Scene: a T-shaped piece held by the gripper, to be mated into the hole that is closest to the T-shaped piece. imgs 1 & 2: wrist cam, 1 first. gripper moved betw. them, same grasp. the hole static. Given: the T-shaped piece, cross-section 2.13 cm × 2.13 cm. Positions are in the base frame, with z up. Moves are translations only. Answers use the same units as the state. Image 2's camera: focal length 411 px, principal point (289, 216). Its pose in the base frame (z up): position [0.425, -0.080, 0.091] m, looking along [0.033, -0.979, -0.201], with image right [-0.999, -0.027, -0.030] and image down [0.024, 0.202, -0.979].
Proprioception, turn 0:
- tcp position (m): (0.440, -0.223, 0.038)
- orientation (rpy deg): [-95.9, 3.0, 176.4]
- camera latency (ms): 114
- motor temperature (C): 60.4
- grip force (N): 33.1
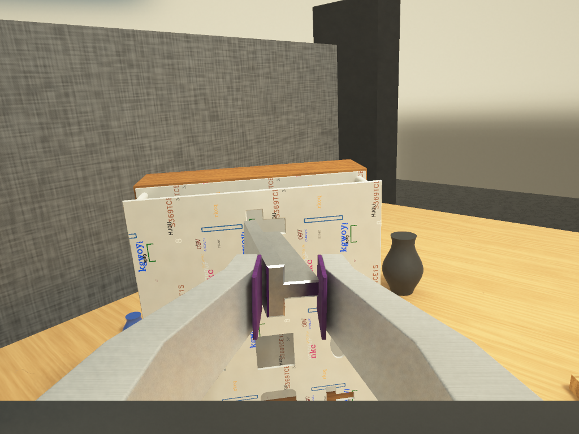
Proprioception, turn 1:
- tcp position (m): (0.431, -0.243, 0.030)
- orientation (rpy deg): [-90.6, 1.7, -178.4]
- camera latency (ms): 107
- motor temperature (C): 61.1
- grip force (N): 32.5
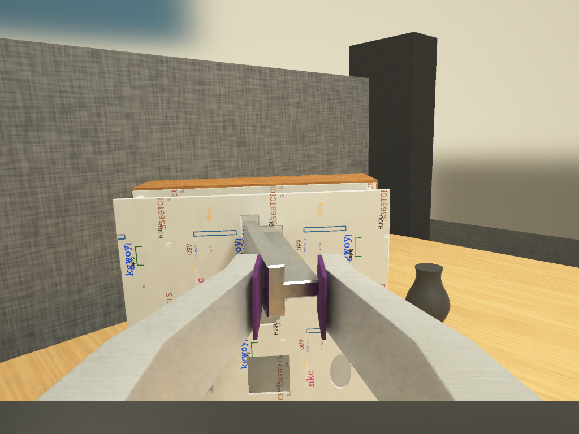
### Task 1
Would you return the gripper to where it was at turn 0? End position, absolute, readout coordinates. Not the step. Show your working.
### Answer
Now at (0.431, -0.243, 0.030)
Move by (0.009, 0.020, 0.008)
x: 0.431 + 0.009 = 0.440
y: -0.243 + 0.020 = -0.223
z: 0.030 + 0.008 = 0.038
Answer: (0.440, -0.223, 0.038)
